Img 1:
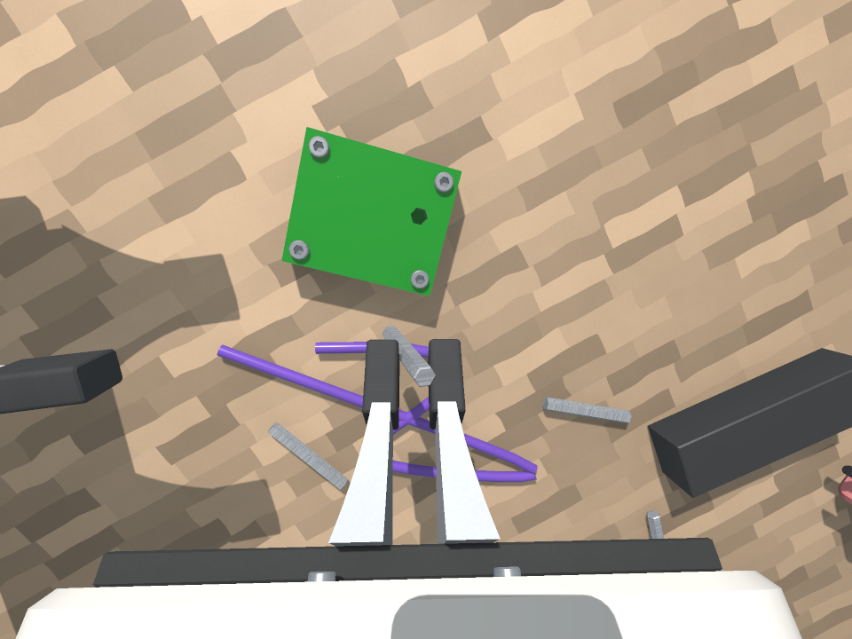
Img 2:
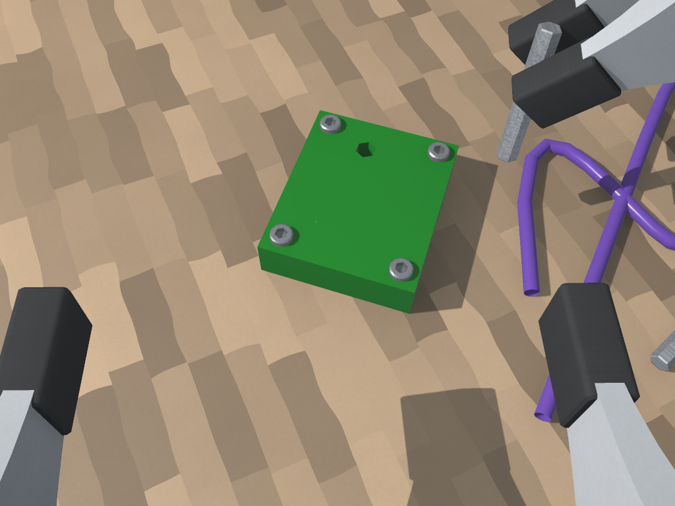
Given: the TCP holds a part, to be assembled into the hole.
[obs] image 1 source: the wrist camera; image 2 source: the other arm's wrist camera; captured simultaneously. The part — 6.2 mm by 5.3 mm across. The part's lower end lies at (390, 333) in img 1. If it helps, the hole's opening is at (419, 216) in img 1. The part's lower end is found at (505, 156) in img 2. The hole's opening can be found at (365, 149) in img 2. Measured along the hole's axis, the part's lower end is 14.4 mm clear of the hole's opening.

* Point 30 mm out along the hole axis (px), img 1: (427, 211)
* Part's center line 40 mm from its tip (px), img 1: (424, 376)
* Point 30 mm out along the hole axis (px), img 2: (371, 80)
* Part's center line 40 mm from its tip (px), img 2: (549, 29)
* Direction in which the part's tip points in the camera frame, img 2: [-0.08, 0.67, 0.73]
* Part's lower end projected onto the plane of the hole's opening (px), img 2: (495, 186)
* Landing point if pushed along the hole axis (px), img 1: (389, 324)
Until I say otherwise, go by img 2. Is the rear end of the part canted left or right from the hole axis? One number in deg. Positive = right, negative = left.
1
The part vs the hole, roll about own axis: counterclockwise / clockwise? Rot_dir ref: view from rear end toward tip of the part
Counterclockwise
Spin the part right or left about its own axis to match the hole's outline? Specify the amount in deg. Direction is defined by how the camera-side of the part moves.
Left, 14°
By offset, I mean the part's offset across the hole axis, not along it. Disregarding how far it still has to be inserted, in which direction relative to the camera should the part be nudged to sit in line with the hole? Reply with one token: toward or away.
away
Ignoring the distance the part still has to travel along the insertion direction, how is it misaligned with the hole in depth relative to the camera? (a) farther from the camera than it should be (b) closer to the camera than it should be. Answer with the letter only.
b
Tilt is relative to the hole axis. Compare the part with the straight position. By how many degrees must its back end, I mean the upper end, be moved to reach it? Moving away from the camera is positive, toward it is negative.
-12°
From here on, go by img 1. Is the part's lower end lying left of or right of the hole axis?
Left
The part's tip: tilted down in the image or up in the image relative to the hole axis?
Up
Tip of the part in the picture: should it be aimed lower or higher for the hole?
lower
